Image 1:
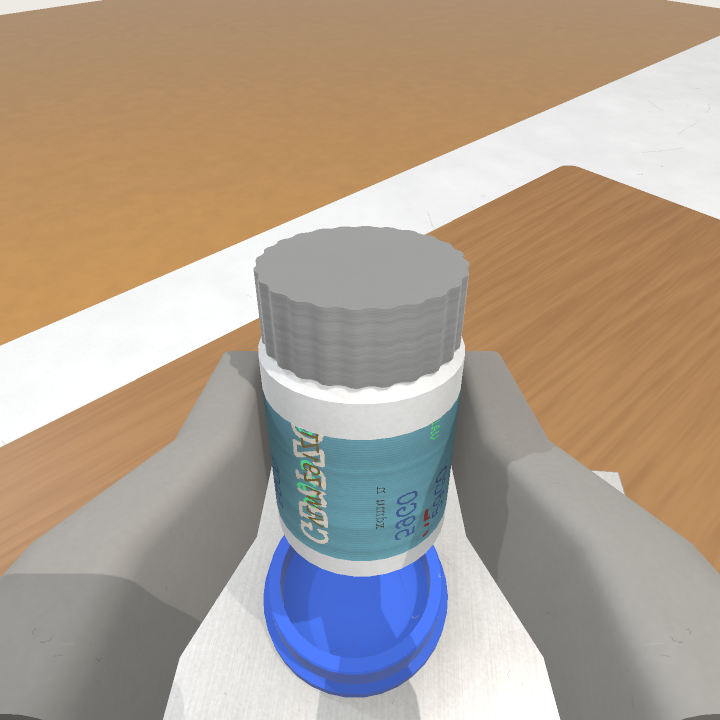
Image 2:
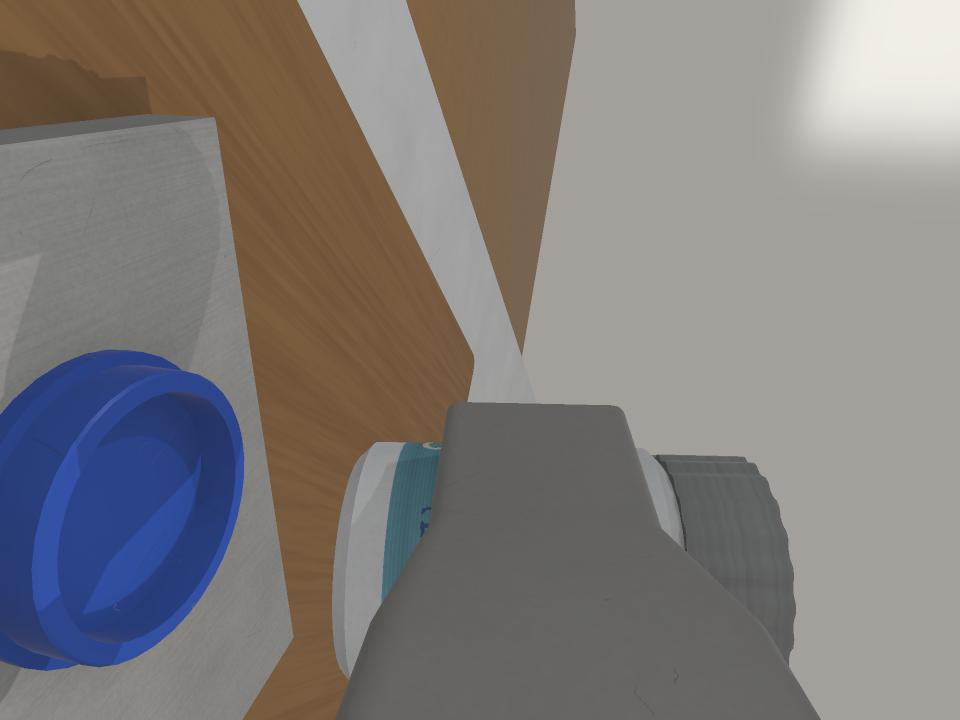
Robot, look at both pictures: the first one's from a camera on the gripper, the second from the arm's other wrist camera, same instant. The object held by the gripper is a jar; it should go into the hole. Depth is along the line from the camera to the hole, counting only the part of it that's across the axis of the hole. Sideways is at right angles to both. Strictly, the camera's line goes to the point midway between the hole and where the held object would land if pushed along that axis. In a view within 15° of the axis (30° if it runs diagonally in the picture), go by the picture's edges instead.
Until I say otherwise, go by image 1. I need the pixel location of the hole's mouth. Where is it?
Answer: (355, 574)
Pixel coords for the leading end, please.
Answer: (361, 509)
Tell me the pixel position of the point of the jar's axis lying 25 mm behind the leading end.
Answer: (361, 414)
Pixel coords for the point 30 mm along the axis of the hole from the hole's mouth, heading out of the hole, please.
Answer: (353, 513)
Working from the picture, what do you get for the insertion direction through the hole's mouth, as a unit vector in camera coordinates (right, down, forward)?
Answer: [0.00, 0.72, 0.70]
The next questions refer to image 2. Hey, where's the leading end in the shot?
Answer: (359, 559)
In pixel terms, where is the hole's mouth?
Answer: (162, 512)
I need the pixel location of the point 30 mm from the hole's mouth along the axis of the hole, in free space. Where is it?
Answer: (345, 548)
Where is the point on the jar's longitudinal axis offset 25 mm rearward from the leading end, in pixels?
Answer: (534, 564)
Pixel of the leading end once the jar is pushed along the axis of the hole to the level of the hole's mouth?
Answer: (165, 520)
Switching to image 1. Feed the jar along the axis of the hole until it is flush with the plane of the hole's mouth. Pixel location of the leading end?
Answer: (362, 574)
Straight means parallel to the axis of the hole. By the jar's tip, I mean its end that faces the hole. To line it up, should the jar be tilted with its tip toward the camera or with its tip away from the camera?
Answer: Tilt it 12° with its tip away from the camera.
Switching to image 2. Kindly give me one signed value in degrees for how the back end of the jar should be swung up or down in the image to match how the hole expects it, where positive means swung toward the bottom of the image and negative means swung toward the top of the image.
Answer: +9°
